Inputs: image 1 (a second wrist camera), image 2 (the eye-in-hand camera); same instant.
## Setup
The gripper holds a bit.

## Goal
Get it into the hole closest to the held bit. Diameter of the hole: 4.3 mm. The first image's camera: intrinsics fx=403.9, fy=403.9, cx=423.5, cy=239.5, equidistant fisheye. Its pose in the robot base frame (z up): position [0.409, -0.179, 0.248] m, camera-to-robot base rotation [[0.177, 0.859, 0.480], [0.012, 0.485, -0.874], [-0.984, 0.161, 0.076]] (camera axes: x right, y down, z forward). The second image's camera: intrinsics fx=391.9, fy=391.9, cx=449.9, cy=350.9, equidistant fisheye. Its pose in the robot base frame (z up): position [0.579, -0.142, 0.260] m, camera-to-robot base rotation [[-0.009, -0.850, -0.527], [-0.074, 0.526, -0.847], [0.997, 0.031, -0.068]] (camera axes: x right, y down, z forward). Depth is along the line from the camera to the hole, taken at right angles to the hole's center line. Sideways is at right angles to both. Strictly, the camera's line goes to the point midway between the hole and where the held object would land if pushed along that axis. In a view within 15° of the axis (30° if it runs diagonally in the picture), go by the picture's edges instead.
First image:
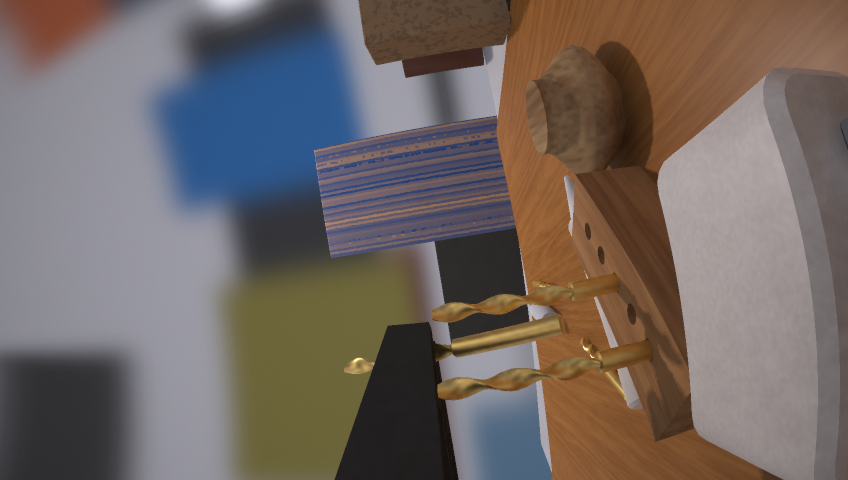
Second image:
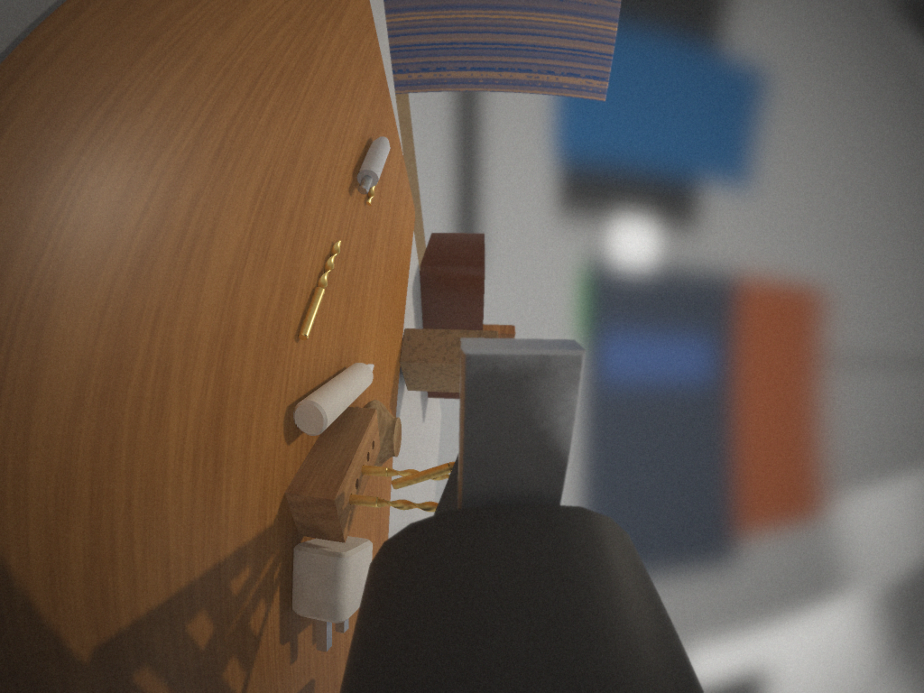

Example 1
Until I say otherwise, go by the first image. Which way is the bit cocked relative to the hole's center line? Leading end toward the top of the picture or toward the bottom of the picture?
Up
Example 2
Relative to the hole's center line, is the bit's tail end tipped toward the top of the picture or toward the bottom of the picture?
Down
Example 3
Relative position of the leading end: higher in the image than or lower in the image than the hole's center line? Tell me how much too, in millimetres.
Higher, 1.0 mm
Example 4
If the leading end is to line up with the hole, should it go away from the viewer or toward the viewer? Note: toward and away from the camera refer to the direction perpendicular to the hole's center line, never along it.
Toward
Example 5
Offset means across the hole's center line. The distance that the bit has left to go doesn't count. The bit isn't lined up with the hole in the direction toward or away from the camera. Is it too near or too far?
Too far
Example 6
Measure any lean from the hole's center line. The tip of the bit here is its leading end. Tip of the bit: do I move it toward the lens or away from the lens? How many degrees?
Away from the lens, 21.1°
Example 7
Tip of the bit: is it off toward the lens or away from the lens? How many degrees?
Toward the lens, 21.1°
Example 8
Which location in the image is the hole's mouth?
(631,314)
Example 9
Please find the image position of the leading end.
(563,323)
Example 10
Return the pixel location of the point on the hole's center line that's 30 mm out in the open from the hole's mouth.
(480,343)
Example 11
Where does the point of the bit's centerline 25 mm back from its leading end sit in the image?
(445,350)
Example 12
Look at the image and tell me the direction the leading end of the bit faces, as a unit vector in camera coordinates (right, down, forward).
[0.87, -0.29, -0.40]
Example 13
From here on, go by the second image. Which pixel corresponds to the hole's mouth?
(357,484)
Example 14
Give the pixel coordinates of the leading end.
(393,485)
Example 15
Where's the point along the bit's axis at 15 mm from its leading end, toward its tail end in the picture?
(430,473)
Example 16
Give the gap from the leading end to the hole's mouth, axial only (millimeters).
14.0 mm
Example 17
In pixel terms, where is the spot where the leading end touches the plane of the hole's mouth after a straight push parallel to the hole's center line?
(358,481)
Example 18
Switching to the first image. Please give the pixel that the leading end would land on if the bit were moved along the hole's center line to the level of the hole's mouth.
(629,309)
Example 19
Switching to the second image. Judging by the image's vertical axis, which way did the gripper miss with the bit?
Up
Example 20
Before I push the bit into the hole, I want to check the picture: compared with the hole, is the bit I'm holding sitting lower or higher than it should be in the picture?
higher
